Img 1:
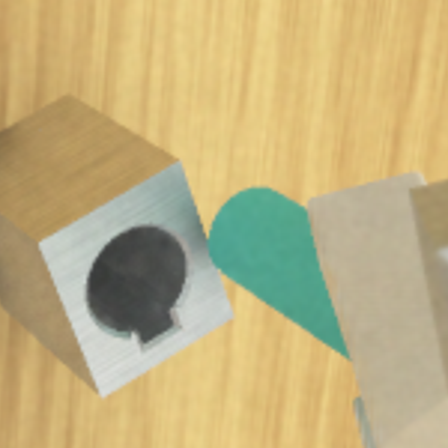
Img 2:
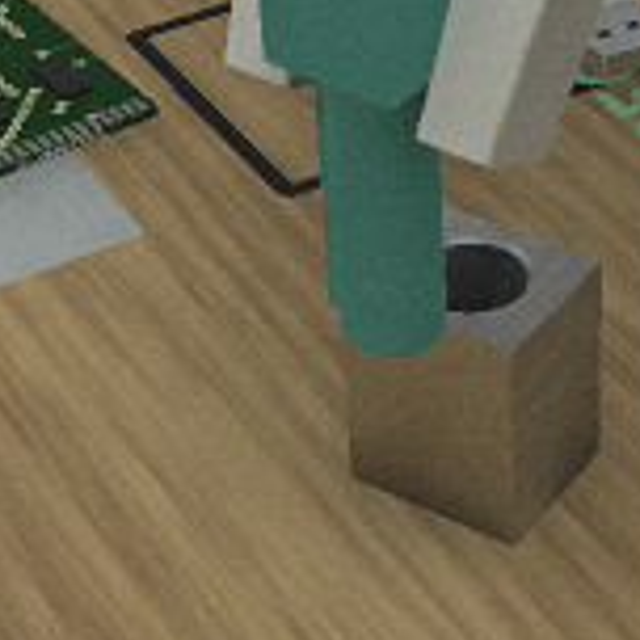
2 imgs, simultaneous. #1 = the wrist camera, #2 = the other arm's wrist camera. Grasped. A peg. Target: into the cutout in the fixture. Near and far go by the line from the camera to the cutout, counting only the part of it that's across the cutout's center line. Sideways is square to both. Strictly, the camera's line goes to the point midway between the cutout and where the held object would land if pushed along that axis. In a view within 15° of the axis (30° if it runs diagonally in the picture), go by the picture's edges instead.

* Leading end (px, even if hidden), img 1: [247, 231]
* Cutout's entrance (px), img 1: [140, 281]
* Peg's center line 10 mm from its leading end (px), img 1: [294, 260]
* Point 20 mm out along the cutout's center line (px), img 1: [229, 348]
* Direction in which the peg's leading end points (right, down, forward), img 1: [-0.43, -0.36, 0.83]
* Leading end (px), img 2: [393, 328]
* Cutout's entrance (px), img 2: [470, 273]
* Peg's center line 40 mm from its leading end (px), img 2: [376, 15]
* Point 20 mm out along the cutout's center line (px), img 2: [466, 128]
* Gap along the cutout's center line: 1 mm
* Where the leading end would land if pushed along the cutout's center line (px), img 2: [394, 338]
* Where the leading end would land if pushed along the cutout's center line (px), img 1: [240, 227]
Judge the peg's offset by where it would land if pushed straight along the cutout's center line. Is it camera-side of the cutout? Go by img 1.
No.
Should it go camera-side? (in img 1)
Yes.
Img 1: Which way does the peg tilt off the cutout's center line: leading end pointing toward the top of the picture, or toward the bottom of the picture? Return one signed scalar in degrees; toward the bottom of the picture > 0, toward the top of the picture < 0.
0
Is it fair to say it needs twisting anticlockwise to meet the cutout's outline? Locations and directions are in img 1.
Yes
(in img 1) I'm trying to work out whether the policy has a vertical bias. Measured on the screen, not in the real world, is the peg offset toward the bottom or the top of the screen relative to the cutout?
Top
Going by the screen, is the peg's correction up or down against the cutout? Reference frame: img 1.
The correction is down on the screen.
